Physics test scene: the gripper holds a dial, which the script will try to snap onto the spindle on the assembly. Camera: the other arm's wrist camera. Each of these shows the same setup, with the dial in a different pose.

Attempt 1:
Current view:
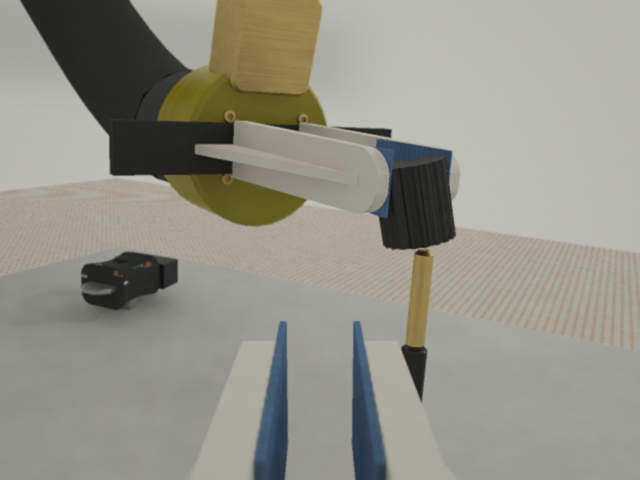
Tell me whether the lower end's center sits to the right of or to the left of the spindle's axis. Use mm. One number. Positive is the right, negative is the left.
-1.8

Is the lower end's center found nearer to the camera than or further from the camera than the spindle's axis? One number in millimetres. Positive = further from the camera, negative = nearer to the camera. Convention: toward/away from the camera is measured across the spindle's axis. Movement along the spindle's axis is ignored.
-1.8
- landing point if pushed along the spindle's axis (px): (418, 250)

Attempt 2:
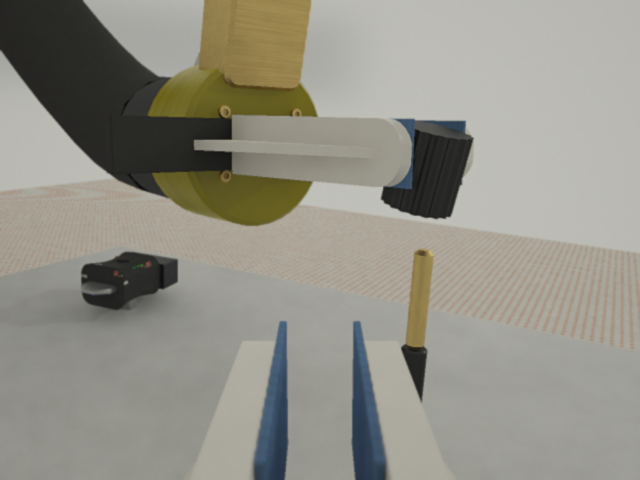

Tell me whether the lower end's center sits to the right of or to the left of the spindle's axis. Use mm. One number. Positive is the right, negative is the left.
-3.8

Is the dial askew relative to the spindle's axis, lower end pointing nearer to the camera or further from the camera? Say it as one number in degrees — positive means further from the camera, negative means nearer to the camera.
6

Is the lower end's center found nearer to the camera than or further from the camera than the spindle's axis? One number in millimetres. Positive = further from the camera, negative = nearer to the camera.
0.0
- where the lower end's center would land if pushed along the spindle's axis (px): (411, 248)

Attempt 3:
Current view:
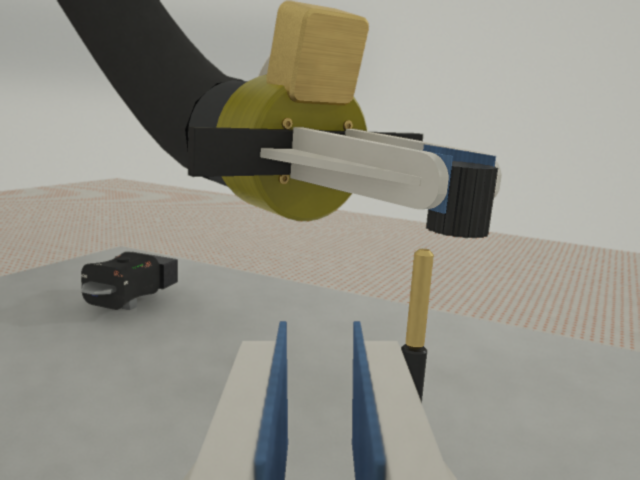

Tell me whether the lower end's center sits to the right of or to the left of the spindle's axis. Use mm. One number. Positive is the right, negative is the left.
9.7

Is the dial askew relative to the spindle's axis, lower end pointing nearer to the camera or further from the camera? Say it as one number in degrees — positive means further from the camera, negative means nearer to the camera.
0

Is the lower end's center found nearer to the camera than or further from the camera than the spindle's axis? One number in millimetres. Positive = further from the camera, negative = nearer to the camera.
32.8
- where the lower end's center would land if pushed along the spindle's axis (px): (456, 232)

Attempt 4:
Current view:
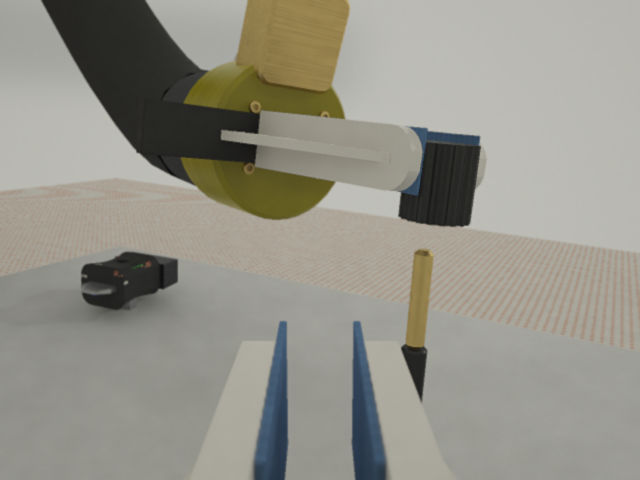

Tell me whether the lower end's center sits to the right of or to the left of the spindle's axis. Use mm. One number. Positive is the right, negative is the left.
1.9

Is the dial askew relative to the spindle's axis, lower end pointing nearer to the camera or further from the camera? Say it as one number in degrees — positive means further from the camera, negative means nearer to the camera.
-1

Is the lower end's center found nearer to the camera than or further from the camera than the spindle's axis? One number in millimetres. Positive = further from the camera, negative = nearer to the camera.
3.4
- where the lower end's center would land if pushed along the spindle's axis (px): (430, 247)

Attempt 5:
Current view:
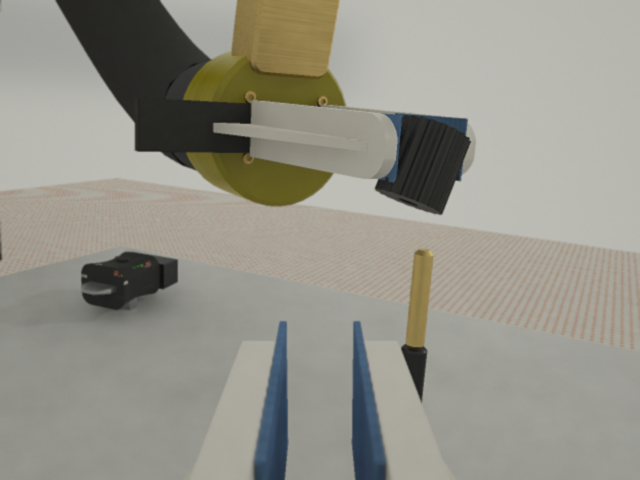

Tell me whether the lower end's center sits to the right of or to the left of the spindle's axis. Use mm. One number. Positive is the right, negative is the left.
-6.3

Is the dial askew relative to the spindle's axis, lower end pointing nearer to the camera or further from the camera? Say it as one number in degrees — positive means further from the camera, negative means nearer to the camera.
-15

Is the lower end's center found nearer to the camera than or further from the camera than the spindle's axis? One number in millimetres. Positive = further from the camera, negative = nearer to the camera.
0.9
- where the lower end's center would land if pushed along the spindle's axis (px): (403, 246)

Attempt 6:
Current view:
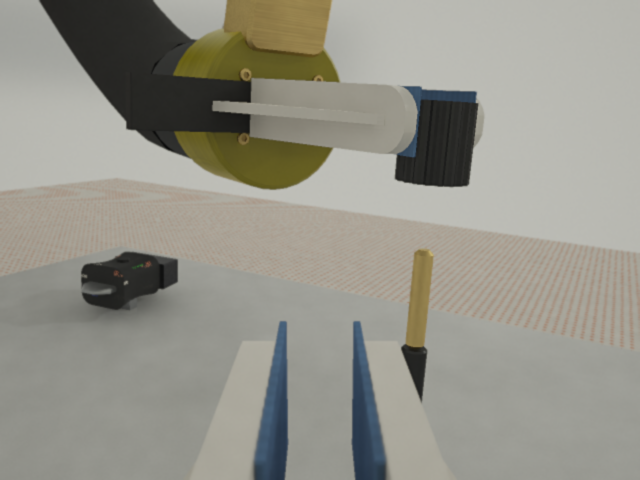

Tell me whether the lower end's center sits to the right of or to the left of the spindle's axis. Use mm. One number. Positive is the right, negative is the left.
0.0

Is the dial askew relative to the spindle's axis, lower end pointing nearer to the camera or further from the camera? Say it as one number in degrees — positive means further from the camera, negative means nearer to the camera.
0

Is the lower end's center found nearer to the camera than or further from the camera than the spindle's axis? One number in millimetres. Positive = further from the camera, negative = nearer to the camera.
0.0
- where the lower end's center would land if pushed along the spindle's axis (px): (424, 249)

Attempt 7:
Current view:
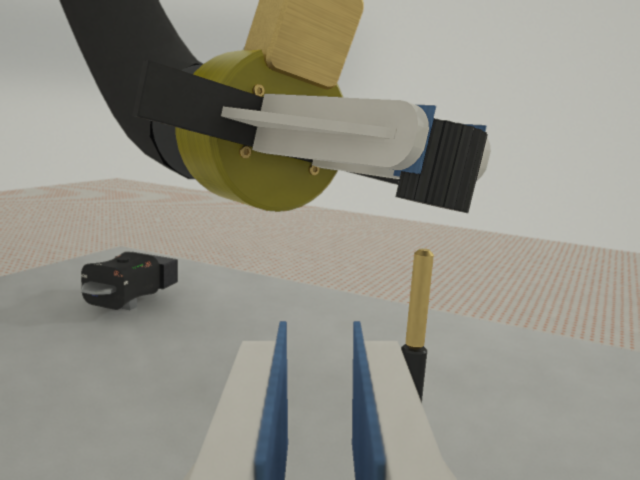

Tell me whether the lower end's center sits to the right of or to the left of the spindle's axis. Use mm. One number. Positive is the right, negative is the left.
0.7

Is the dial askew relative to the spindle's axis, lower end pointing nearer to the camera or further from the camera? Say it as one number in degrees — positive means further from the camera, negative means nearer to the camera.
-10

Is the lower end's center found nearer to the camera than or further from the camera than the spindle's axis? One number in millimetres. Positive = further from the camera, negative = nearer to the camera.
-2.4
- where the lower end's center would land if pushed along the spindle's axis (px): (426, 251)

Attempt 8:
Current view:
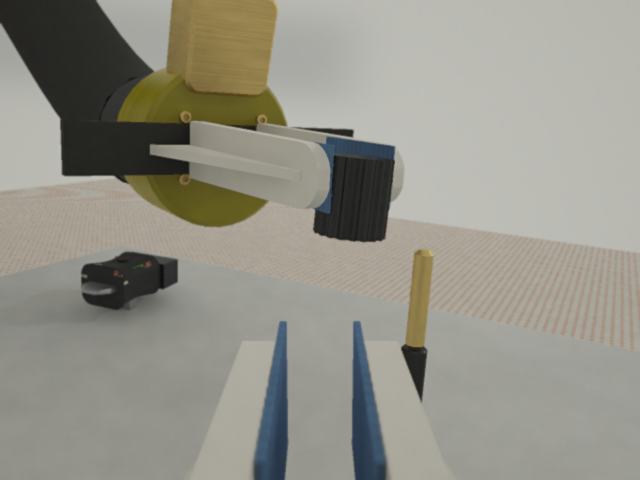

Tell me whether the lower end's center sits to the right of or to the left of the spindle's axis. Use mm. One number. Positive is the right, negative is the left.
-23.0

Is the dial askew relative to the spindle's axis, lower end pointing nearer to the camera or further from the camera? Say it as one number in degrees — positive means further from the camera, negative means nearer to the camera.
-2

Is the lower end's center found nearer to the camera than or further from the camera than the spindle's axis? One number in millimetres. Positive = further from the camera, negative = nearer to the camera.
-3.8
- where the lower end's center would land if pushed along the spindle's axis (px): (348, 245)
